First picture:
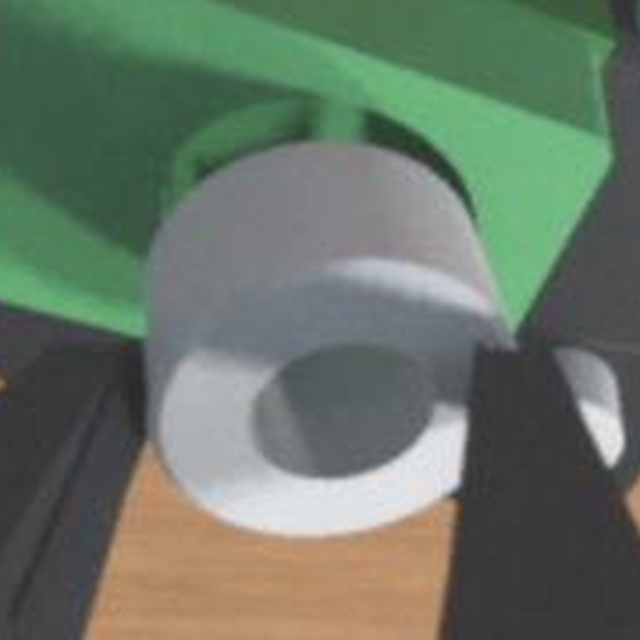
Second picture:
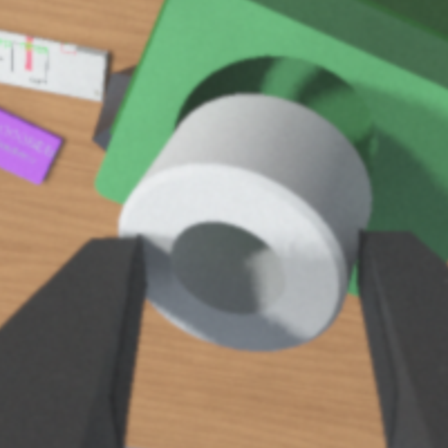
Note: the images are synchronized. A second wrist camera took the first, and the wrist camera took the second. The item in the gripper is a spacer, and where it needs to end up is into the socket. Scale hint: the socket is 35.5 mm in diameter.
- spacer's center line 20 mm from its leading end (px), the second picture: [228, 266]
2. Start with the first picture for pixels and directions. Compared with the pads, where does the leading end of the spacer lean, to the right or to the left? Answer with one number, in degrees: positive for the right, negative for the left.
-18
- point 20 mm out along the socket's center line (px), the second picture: [267, 217]
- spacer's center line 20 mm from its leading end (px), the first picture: [343, 410]
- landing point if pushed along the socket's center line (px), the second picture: [269, 155]
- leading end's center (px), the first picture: [317, 280]
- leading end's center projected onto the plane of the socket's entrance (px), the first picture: [326, 222]
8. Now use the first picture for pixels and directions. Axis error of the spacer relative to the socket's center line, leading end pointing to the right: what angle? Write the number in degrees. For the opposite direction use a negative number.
-12
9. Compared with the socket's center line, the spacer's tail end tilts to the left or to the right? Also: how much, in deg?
right, 12 degrees
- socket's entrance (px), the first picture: [319, 232]
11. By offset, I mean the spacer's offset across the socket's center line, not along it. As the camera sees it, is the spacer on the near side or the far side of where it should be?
the near side
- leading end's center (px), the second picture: [266, 187]
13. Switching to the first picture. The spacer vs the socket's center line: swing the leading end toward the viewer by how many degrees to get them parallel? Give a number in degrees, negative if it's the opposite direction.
4
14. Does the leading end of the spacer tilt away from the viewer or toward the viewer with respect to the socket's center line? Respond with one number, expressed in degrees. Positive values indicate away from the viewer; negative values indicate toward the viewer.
4
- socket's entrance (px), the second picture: [274, 148]
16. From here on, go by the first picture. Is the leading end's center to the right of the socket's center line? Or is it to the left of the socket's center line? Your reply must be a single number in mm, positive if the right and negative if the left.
0.5
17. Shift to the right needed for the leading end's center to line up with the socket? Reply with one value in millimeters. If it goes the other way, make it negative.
-0.5
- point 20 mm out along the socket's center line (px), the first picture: [300, 355]
